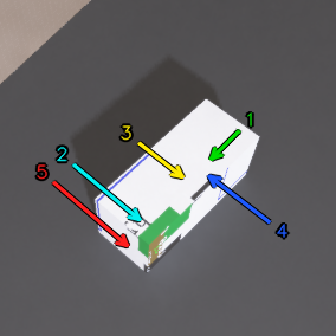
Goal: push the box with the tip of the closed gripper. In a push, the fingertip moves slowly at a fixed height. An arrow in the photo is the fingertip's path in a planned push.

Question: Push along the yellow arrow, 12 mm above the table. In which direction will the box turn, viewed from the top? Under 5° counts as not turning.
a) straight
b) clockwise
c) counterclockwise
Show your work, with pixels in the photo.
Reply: The push goes from (139, 143) to (182, 176).
In the photo, it goes mostly right.
The center of mass is at (176, 185). Projected to the push's height, it's at (175, 193).
The push's line passes above the center of mass.
Pushing right, above the center of mass, turns it clockwise.
Answer: b
